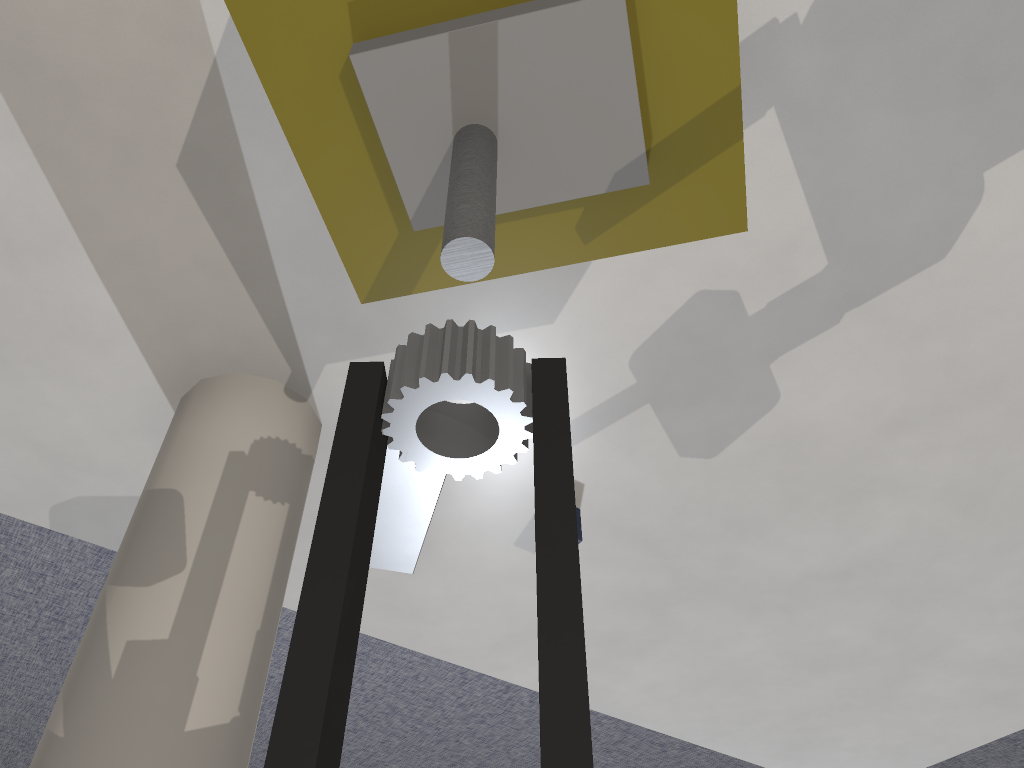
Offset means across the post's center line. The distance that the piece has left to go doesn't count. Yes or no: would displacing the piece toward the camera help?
Yes

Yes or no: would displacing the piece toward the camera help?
Yes
